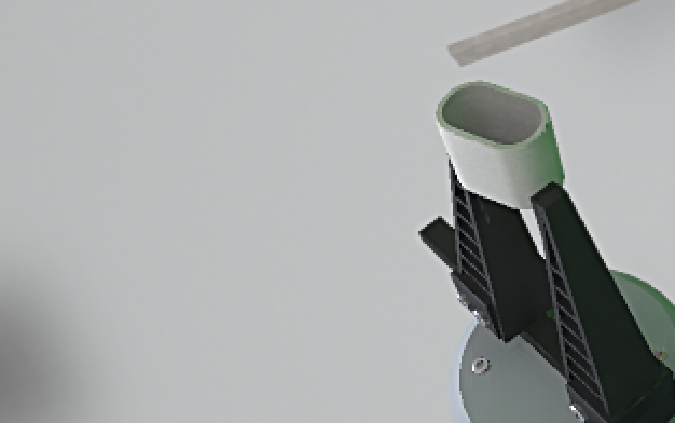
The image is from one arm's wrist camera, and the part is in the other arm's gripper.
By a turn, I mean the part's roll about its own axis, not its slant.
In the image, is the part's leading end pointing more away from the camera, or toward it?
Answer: Toward

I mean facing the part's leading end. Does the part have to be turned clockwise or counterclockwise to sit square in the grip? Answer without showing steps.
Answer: Clockwise
